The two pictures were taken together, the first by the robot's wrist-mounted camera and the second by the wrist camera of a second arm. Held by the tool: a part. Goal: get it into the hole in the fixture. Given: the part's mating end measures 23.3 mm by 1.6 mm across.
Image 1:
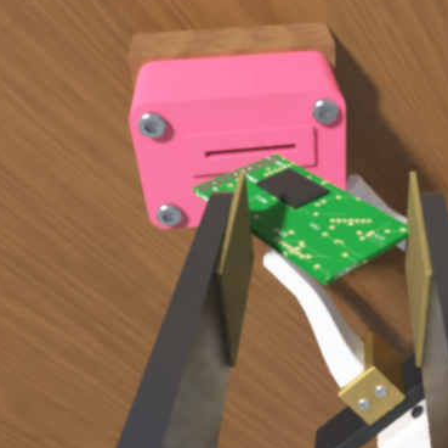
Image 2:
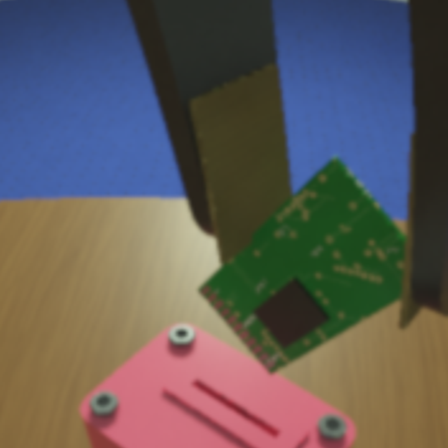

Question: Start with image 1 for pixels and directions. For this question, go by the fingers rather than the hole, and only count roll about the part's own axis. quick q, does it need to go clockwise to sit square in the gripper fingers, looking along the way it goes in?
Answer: yes
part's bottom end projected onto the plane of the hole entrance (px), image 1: (233, 136)
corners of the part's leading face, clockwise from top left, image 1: (192, 186), (275, 152), (275, 158), (193, 192)
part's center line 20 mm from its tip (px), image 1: (287, 203)

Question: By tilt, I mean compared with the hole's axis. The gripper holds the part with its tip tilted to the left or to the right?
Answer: The tip is tilted to the left.

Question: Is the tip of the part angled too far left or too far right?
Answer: Too far left
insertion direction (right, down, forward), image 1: [-0.17, -0.55, 0.81]
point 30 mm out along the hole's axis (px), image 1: (258, 216)
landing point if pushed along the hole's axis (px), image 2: (233, 385)

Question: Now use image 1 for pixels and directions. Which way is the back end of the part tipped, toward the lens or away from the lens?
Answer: Toward the lens

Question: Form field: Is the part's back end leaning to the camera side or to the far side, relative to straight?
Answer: The back end leans 4° to the camera side.
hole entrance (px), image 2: (234, 407)
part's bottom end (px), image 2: (235, 331)
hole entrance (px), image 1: (251, 151)
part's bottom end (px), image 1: (235, 172)

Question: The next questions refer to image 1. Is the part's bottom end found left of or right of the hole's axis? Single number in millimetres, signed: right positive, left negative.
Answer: -4

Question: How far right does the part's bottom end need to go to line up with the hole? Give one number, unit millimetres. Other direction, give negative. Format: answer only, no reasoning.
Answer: 4

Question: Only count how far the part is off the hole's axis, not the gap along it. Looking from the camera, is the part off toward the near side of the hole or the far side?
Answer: Near side

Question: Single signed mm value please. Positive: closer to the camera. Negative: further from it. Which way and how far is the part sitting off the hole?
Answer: 5
